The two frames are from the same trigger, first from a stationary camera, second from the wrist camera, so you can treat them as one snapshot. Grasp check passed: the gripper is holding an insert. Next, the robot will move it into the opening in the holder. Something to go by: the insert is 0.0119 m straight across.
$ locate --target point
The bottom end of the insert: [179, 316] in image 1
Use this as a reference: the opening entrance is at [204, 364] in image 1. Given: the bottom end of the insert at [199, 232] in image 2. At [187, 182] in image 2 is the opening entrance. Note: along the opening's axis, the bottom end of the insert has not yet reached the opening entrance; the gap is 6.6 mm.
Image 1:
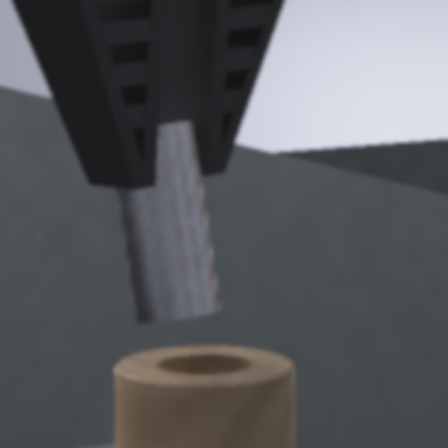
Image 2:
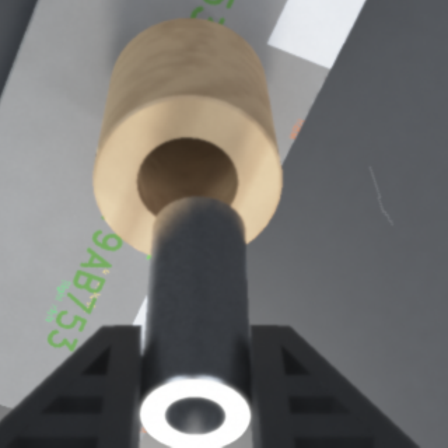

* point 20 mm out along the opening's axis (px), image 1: [204, 222]
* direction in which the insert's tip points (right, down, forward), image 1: [0.15, 0.99, -0.03]
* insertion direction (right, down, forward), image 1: [0.00, 0.99, 0.10]
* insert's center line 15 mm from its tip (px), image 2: [197, 324]
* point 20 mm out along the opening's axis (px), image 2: [186, 271]
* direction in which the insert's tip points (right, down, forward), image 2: [0.02, -0.53, 0.85]
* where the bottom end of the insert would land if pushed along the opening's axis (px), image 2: [198, 205]
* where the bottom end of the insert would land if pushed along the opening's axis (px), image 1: [179, 363]
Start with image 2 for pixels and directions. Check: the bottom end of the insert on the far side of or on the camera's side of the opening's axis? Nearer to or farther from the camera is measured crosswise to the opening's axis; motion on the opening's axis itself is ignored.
far side
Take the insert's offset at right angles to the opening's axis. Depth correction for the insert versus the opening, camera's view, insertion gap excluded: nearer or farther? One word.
nearer
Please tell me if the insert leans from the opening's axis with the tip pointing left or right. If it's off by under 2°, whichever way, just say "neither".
neither
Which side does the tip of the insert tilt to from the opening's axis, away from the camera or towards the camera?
towards
